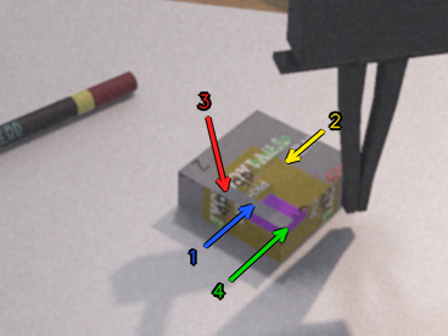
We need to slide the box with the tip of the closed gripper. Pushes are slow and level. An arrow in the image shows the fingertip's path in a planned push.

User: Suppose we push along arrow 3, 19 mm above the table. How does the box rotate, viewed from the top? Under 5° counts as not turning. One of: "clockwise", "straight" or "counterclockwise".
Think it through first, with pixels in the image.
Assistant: The push goes from (208, 118) to (225, 189).
In the image, it goes mostly down.
The center of mass is at (268, 182). Projected to the push's height, it's at (268, 177).
The push's line passes left of the center of mass.
Pushing down, left of the center of mass, turns it counterclockwise.
Answer: counterclockwise
